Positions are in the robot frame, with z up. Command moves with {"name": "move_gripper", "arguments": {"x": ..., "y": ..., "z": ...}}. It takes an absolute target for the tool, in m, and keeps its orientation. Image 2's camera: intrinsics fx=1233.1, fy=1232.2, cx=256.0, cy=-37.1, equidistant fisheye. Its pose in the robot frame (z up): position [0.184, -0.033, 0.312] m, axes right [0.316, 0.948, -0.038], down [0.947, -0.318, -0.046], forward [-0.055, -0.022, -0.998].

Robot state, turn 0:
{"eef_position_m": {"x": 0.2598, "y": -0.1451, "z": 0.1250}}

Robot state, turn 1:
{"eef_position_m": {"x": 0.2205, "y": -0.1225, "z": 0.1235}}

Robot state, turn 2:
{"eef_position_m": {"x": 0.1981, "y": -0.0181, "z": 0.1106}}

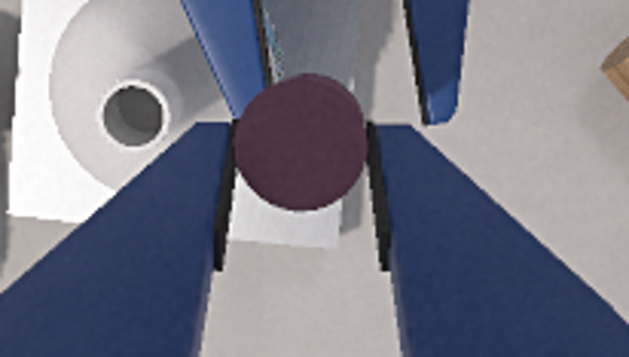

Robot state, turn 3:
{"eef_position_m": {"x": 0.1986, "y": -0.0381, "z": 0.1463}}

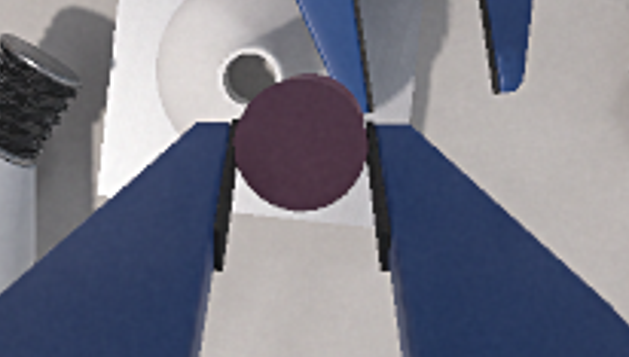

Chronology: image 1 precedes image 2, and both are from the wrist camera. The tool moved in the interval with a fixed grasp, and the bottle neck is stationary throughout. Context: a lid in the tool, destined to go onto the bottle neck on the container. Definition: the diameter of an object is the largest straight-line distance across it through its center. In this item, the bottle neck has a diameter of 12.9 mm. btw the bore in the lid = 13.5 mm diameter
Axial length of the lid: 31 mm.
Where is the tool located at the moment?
{"x": 0.1986, "y": -0.0381, "z": 0.1463}
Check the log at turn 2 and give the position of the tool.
{"x": 0.1981, "y": -0.0181, "z": 0.1106}
